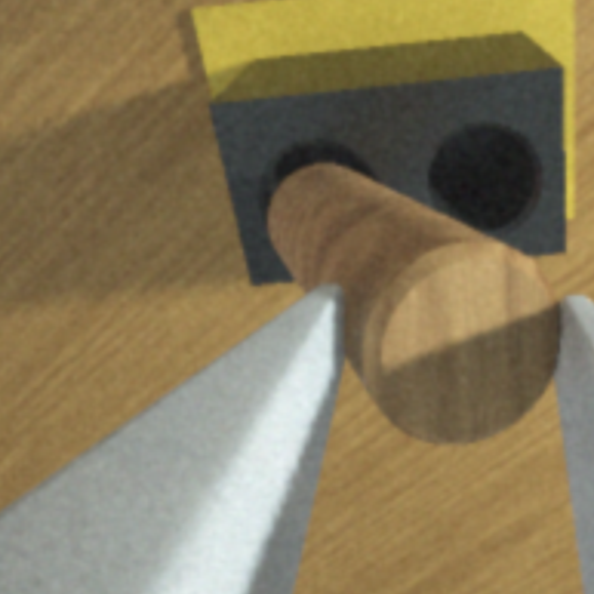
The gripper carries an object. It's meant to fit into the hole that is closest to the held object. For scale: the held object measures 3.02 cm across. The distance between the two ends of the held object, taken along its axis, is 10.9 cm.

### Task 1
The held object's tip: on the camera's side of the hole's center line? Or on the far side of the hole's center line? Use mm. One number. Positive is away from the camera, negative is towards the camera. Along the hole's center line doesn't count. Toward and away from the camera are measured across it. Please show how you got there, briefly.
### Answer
Tip at (324, 220), hole at (320, 200)
Gap along the axis ≈ 12.3 mm
Pushed straight in, it lands at (327, 205)
Its miss has a component of 2.2 px away from the camera
Scale that way ≈ 3.34 px/mm
Offset = 2.2 / 3.34 = 0.7 mm
=> 0.7

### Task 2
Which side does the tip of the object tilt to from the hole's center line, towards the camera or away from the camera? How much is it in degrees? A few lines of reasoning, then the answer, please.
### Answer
Tip at (324, 220)
50 mm back along its center line: (369, 260)
If it were straight, that would be at (303, 303)
The difference has a component of 53.2 px towards the camera
At about 4.31 px/mm, that's 53.2 / 4.31 = 12.3 mm
Its back end leans asin(12.3 / 50) = 14° that way, so its tip points away from the camera
=> away, 14°

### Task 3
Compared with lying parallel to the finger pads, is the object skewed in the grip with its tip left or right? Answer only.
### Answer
left

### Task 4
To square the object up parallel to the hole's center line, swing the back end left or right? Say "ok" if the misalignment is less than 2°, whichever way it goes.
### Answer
left

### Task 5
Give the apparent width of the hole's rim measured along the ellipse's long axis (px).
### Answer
111 px

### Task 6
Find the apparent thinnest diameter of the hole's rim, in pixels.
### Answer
103 px

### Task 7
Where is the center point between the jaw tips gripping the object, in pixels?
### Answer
(450, 327)

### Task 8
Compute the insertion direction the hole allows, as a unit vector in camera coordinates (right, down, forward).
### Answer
[-0.05, -0.48, 0.88]

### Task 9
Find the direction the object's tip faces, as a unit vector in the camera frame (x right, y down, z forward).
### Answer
[-0.33, -0.29, 0.90]
